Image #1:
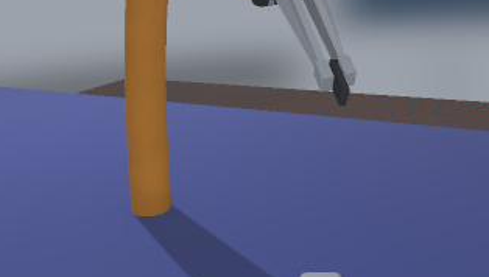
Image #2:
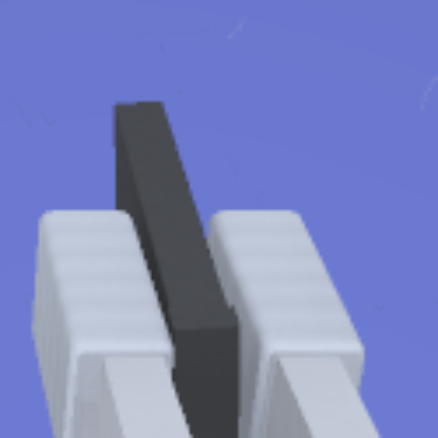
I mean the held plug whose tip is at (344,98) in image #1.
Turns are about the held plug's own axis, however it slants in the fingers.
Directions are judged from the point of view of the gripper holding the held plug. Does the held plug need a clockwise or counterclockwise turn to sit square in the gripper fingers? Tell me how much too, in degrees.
Clockwise, 6.1°

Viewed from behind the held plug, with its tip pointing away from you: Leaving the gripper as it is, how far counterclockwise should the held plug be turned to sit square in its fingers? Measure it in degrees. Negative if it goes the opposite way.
-6.1
